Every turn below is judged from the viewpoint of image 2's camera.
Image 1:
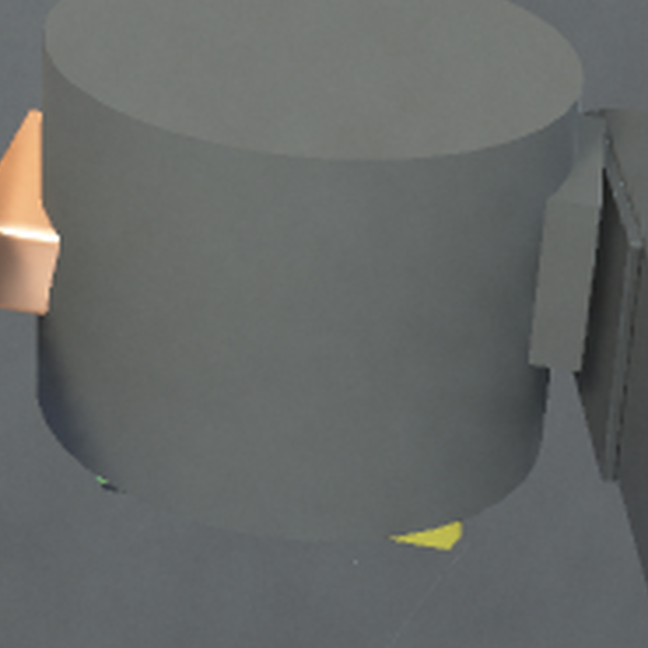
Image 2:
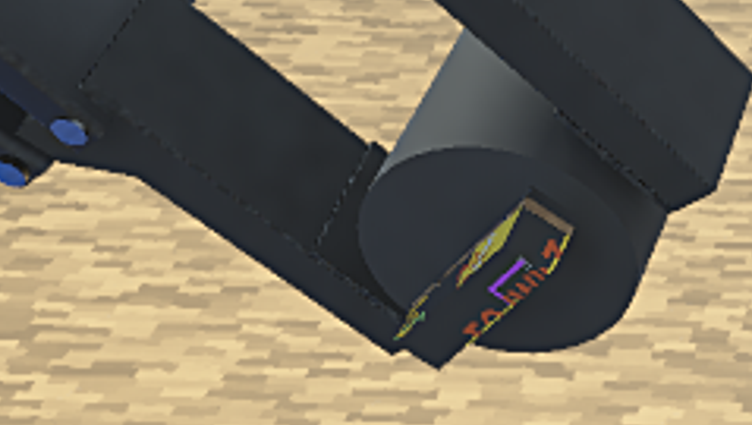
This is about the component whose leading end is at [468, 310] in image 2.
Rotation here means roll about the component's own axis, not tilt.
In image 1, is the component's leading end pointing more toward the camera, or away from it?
away
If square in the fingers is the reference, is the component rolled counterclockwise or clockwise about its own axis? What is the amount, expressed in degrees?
11.2° counterclockwise
